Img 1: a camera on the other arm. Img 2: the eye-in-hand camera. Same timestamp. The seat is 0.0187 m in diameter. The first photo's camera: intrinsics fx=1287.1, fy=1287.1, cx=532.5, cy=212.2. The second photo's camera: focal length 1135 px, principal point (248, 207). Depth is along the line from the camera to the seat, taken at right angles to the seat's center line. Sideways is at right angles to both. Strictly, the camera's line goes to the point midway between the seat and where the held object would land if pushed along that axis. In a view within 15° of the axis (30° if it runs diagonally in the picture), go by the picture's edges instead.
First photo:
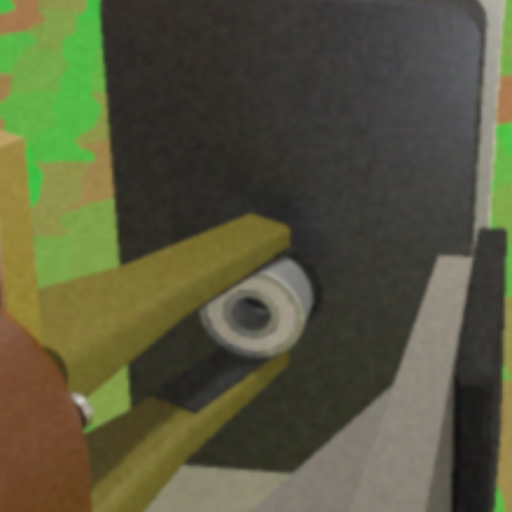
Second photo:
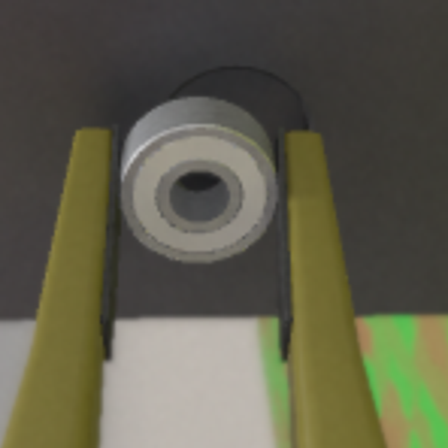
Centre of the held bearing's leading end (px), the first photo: (261, 293)
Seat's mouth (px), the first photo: (267, 292)
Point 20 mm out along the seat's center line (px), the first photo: (242, 351)
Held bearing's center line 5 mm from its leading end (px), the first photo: (254, 307)
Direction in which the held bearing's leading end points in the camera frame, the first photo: [0.06, -0.46, 0.89]
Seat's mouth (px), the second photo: (235, 141)
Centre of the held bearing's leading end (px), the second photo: (197, 166)
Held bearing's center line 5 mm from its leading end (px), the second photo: (198, 187)
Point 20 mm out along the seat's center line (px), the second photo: (241, 221)
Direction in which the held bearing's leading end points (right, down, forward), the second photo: [-0.07, -0.51, 0.85]
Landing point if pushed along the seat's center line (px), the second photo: (197, 136)
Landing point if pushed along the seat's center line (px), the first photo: (271, 270)
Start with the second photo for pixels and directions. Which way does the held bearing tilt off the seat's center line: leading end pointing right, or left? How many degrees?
1 degree left
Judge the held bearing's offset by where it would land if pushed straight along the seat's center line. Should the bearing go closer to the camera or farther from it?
Farther
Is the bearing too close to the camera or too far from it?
Too close
